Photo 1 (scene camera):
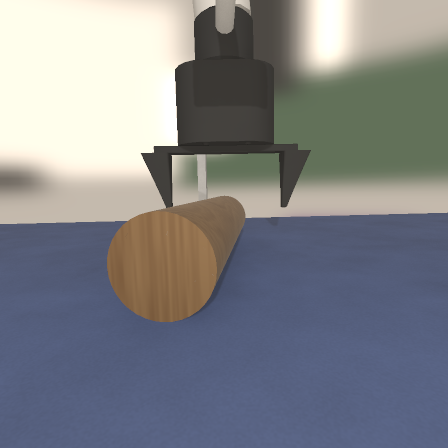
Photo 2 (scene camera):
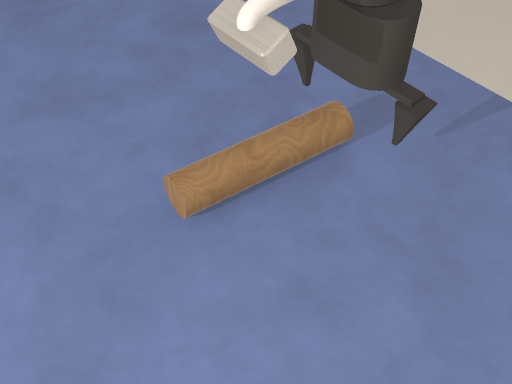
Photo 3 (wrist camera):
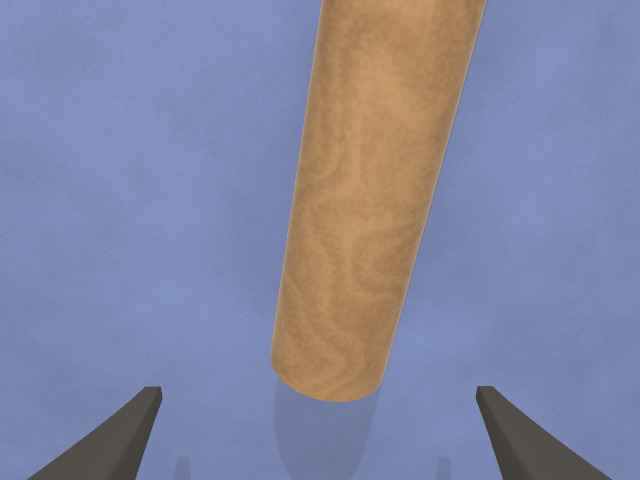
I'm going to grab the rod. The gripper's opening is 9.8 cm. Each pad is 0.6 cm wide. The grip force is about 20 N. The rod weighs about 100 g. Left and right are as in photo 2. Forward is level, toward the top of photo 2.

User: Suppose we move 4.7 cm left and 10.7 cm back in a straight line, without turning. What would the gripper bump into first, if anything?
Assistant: The rod
